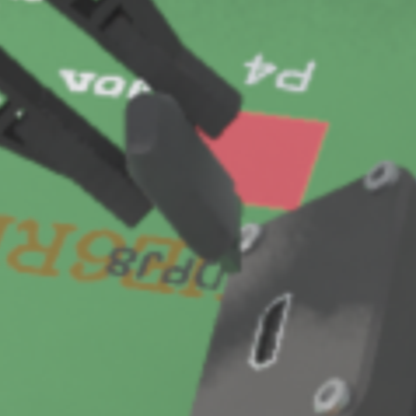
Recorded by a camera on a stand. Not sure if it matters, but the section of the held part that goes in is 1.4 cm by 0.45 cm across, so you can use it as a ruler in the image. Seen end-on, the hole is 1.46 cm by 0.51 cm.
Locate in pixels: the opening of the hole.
(269,332)

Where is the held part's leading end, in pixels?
(229,237)

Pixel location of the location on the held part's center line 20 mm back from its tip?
(192,188)

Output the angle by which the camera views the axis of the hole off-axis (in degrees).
61

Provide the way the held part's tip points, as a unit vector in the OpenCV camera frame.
[0.32, 0.55, 0.77]

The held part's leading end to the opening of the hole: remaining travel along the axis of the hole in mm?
13.4 mm

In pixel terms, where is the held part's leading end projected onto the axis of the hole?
(219,285)

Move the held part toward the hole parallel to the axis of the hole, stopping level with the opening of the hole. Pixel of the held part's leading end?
(278,285)

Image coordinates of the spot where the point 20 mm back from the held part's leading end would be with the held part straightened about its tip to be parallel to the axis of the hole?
(155,165)

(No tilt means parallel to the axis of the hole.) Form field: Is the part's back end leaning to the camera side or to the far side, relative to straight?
The back end leans 32° to the camera side.

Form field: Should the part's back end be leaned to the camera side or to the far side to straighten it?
The back end should be leaned 32° to the far side.

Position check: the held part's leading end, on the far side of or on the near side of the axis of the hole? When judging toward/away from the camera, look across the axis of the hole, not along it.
Far side

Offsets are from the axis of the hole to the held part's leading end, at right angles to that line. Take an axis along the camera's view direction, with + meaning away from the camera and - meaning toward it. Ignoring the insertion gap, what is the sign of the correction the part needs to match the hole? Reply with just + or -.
-

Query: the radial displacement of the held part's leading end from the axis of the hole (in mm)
11.5
